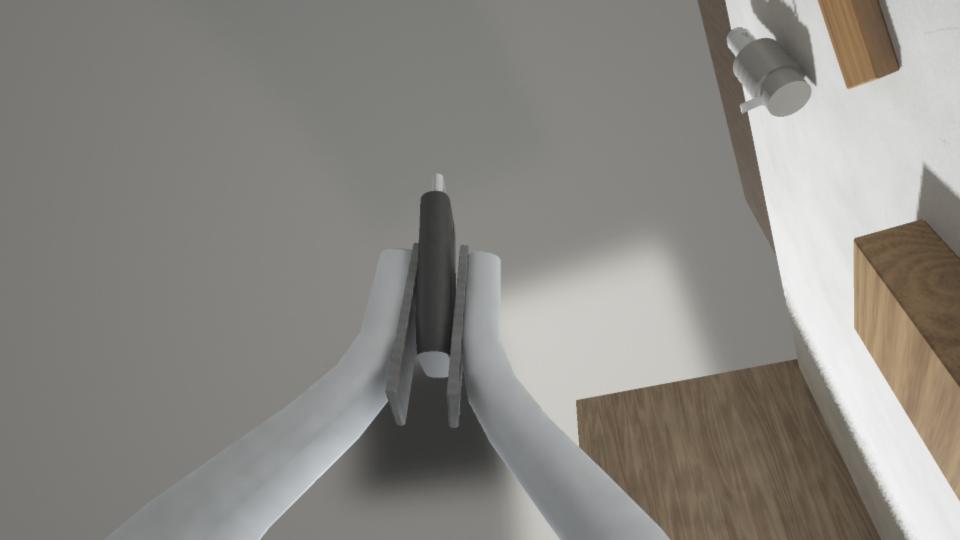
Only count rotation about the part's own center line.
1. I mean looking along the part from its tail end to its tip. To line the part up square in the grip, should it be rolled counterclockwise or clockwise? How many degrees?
clockwise, 4°
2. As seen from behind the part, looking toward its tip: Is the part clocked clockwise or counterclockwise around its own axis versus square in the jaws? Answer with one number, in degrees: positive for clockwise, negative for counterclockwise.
-4
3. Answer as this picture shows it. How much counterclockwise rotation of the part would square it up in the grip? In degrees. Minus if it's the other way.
-4
